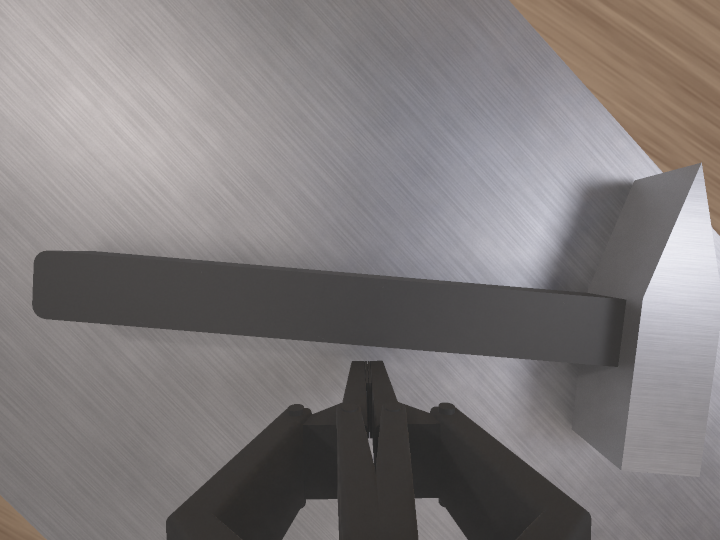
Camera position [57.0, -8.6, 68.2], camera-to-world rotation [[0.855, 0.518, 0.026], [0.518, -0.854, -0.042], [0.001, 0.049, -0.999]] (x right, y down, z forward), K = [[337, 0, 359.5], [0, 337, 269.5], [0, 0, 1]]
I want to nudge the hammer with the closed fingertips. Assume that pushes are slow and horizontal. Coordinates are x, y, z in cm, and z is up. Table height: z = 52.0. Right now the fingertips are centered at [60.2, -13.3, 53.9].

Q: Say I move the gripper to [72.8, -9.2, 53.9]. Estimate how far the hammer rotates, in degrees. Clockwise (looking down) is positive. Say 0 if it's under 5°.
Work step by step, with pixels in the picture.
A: The push goes from [367, 384] to [662, 452].
In the picture, it goes mostly right.
The center of mass is at [605, 337]. Projected to the push's height, it's at [611, 339].
The push's line passes below the center of mass.
Pushing right, below the center of mass, turns it counterclockwise.
Answer: -28

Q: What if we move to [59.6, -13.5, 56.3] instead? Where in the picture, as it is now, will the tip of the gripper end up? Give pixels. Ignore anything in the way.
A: [350, 406]

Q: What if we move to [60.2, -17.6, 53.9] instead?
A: [316, 467]
